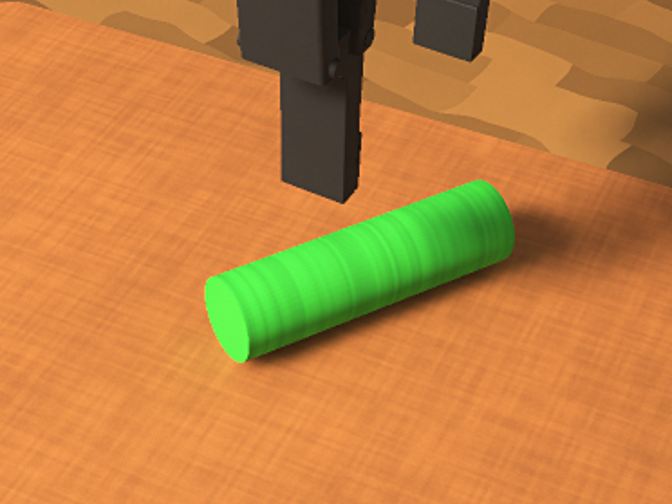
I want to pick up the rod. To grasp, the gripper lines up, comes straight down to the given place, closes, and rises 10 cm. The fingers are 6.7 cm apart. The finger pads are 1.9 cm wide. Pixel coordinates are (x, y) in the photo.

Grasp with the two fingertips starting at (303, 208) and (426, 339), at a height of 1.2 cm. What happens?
It's held firmly, and lifts cleanly.
